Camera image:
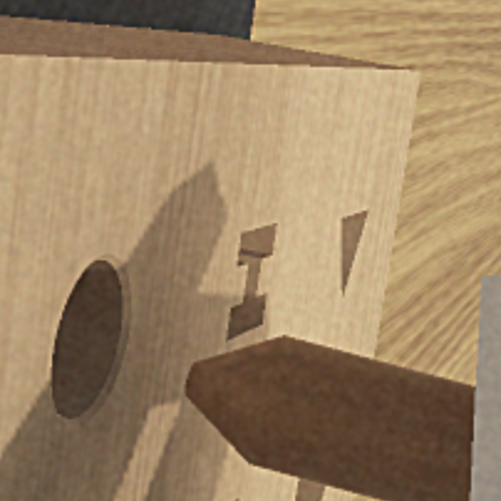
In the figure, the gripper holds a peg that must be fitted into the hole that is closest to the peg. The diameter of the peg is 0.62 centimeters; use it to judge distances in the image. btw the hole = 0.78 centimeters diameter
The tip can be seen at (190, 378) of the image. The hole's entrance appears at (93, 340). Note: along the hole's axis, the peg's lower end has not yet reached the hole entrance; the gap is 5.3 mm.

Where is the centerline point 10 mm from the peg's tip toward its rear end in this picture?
(396, 434)
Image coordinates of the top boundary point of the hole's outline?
(112, 262)
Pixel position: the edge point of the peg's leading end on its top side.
(195, 361)
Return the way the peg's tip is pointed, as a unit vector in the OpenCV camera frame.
[-0.96, -0.26, 0.08]
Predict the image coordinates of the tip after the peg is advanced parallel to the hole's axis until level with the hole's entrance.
(86, 355)
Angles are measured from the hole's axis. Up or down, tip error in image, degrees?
Up 2°
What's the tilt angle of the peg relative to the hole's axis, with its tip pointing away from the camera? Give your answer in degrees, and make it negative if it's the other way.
-7
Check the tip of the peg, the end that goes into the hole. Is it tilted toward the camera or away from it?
Toward the camera
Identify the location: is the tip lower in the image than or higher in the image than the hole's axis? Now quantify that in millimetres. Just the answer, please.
lower, 1 mm
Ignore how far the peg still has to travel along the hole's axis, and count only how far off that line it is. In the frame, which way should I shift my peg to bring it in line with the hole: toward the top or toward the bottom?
top
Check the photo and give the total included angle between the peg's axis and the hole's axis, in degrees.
7°
